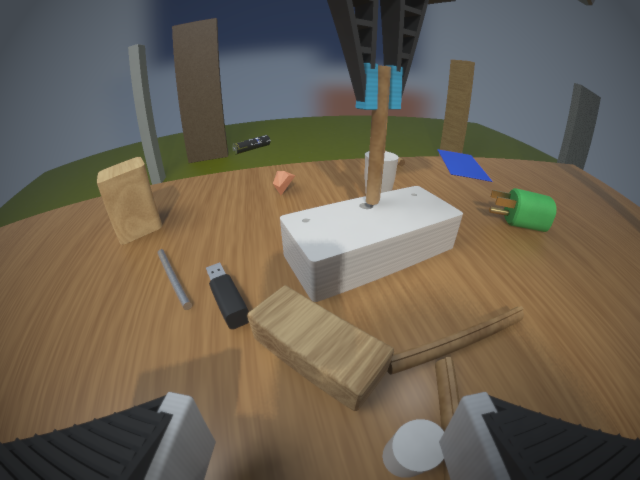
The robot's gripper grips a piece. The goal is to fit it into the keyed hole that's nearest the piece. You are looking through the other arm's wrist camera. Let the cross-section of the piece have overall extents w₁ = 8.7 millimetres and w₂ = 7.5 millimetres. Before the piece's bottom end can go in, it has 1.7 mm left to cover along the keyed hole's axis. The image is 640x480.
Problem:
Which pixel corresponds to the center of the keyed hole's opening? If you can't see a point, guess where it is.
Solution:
(366, 205)
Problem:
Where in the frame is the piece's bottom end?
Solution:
(372, 201)
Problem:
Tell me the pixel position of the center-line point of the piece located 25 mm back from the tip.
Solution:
(375, 159)
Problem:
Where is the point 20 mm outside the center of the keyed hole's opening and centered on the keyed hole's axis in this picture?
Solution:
(368, 172)
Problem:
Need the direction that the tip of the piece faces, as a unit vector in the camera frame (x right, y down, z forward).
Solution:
[-0.01, 0.82, 0.58]
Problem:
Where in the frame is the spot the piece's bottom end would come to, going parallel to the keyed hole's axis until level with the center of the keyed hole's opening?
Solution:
(371, 204)
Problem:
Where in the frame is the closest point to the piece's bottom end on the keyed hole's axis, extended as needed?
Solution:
(366, 203)
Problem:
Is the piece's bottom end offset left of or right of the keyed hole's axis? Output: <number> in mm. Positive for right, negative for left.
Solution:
3.1
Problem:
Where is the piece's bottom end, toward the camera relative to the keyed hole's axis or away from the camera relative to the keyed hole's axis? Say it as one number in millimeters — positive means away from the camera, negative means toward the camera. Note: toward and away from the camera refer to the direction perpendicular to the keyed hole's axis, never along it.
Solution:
2.5
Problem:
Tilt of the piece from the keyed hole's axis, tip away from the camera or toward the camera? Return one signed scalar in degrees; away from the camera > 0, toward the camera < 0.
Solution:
0
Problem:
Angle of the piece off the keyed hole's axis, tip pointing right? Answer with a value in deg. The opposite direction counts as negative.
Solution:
0
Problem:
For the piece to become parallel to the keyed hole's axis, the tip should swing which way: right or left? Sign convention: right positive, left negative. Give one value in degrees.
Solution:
0
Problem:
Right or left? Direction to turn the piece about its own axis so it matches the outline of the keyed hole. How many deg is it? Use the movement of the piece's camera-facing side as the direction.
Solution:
Can't tell exactly from this view: probably between 12° left and 18° right. A closer look or another angle would help.
